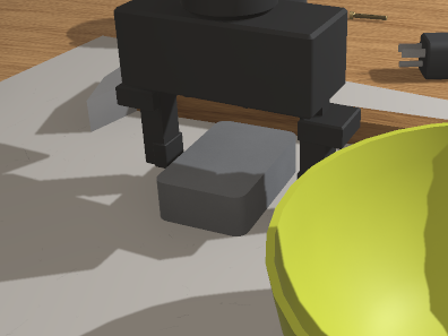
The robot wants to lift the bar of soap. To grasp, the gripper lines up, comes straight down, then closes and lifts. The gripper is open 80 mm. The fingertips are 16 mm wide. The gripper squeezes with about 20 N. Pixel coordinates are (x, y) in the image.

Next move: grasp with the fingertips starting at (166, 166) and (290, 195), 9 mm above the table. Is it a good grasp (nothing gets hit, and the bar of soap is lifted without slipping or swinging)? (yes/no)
yes
